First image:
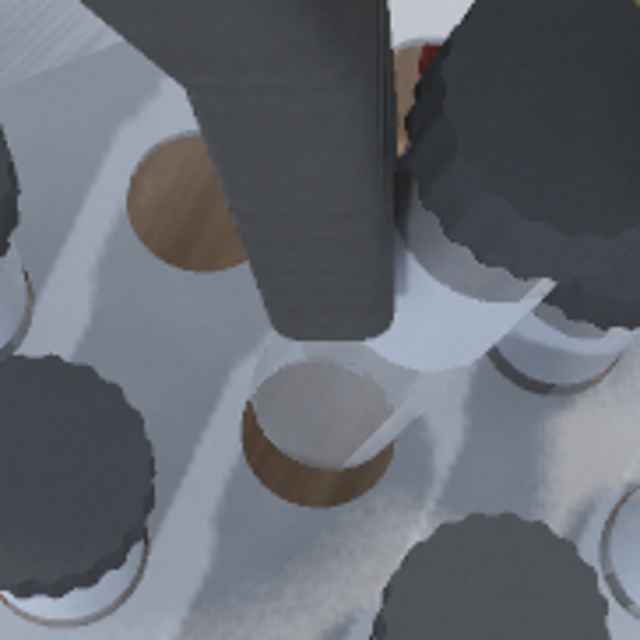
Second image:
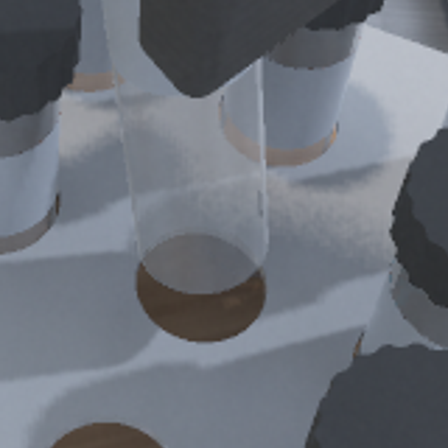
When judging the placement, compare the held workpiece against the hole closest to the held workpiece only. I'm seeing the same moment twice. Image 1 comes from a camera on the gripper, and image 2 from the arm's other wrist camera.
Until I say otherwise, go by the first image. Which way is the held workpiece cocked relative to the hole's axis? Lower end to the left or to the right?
left
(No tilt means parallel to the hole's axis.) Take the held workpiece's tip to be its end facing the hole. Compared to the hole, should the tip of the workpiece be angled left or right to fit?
Right.
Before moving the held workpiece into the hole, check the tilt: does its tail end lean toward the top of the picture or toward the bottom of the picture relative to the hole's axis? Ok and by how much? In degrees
3 deg up
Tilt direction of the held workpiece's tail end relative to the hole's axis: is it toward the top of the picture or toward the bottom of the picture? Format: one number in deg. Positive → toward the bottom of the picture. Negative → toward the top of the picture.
-3
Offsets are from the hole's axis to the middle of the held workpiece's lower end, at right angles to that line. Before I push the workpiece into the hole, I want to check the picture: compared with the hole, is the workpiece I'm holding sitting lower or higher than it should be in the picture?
higher
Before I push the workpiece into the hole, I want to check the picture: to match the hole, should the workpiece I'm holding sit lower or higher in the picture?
lower
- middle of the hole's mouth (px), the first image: [319, 431]
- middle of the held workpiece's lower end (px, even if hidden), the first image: [324, 397]
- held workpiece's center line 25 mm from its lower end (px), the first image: [394, 317]
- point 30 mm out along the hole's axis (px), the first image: [339, 354]
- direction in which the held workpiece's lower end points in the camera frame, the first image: [-0.34, 0.29, 0.89]
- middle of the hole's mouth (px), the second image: [201, 283]
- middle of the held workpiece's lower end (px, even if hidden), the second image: [203, 245]
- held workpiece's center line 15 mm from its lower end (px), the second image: [195, 162]
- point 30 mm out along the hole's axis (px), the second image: [228, 143]
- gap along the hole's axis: 10.1 mm
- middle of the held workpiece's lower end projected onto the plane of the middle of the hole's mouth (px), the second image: [195, 288]
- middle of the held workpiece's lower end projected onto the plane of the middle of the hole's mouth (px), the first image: [318, 421]
